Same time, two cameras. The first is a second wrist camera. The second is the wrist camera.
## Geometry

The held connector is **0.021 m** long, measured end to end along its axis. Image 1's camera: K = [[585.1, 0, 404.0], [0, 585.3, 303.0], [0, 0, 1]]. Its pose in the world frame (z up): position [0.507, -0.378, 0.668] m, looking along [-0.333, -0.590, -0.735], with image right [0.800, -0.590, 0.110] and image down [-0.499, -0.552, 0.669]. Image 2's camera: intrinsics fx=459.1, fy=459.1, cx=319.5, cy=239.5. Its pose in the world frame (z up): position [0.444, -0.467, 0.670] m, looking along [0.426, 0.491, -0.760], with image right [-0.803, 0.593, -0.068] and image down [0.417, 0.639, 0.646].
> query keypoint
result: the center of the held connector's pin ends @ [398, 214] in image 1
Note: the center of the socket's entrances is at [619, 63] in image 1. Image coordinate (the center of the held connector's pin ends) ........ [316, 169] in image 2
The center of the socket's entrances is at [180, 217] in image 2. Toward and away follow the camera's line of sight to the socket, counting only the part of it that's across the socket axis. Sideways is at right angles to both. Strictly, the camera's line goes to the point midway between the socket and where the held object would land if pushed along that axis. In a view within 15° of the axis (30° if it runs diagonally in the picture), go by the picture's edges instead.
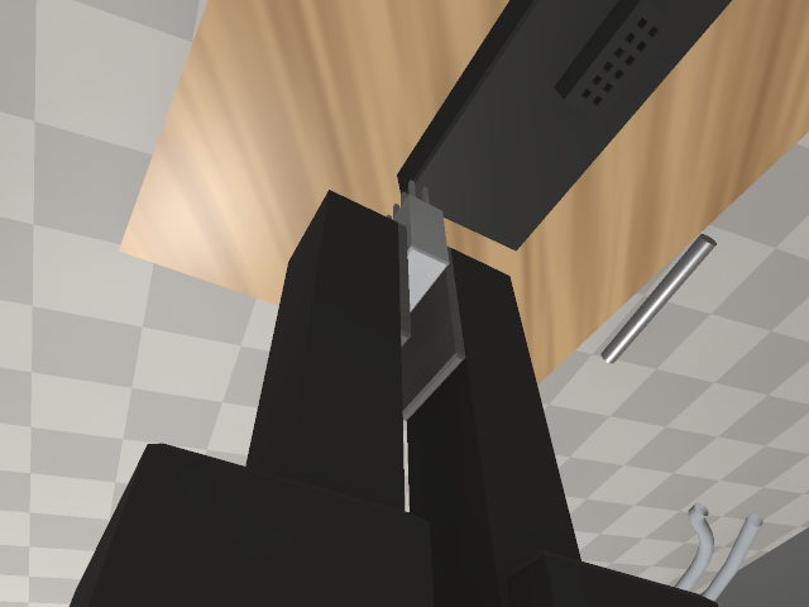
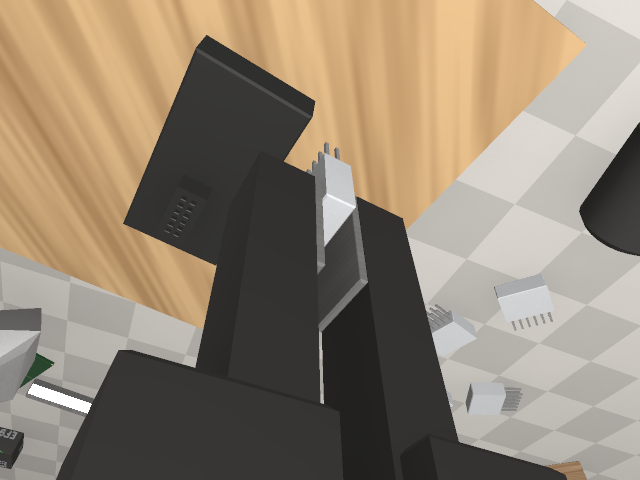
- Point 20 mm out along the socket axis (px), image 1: [674, 117]
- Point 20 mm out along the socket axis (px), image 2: [154, 269]
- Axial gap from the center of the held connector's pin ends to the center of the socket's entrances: 7.9 mm
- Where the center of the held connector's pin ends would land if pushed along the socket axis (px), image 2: [318, 150]
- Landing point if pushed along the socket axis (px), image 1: [394, 190]
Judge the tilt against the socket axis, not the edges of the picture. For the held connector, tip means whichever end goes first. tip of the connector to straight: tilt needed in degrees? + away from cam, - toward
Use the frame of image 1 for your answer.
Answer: -3°
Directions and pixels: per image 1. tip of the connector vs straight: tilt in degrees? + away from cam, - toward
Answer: +3°
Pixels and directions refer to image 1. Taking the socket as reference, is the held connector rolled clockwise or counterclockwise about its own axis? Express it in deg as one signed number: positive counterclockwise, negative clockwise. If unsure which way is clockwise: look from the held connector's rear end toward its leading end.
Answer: 1
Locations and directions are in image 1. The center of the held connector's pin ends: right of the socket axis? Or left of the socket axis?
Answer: Left
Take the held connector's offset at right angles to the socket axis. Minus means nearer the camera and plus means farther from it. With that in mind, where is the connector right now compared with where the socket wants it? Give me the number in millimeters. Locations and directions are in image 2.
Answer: -33.2 mm
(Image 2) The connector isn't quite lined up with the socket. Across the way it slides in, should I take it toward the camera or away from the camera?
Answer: away
